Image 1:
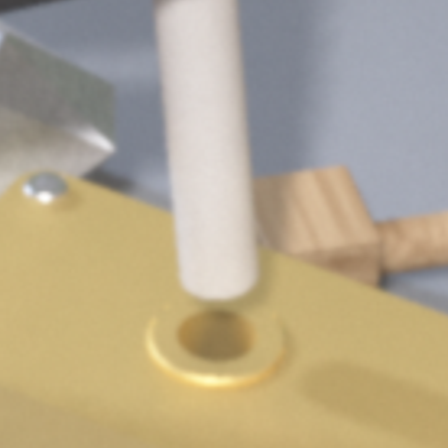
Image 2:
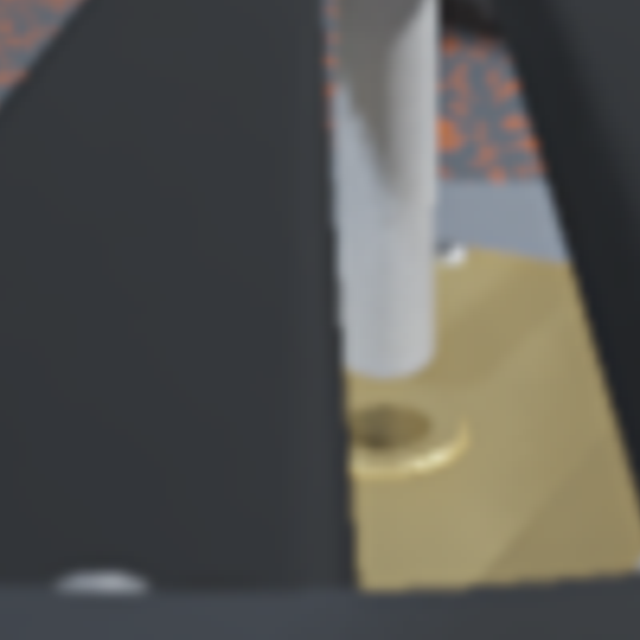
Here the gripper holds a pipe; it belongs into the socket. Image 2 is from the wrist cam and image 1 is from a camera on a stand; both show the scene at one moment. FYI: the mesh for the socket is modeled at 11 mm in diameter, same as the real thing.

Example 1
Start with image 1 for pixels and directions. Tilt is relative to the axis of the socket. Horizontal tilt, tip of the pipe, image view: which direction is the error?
Right
